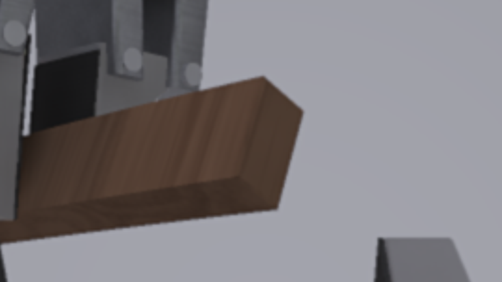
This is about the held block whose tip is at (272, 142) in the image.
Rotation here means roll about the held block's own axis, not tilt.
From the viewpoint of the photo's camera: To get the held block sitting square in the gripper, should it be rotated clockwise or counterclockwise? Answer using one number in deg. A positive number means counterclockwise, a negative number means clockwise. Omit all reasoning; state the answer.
21

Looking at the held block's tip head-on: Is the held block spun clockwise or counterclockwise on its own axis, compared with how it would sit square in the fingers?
clockwise
